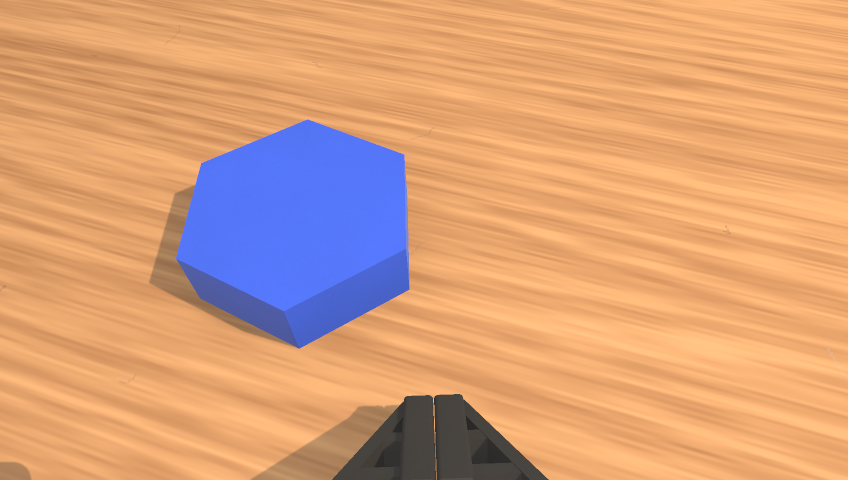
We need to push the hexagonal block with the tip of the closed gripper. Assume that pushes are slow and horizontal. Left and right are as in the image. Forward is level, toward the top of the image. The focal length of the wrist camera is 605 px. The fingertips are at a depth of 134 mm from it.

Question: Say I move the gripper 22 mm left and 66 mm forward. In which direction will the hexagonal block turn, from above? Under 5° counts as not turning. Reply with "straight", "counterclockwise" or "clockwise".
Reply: counterclockwise

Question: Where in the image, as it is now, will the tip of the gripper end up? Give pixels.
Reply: [354, 199]

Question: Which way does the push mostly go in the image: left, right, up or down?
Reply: up

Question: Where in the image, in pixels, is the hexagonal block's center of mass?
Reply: [303, 225]

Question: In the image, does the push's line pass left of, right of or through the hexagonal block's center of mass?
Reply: Right of it

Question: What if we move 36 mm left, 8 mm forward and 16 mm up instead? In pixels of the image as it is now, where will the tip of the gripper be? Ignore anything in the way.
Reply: [259, 361]
